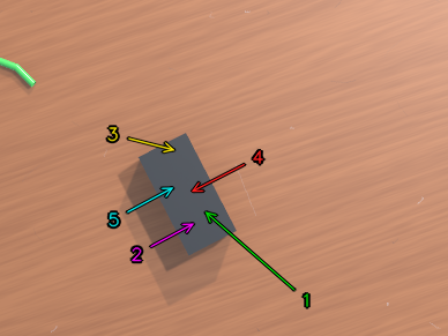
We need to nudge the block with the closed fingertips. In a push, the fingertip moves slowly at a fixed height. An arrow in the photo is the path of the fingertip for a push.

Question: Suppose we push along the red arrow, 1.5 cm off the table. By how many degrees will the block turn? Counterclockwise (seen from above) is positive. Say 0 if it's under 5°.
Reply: 0
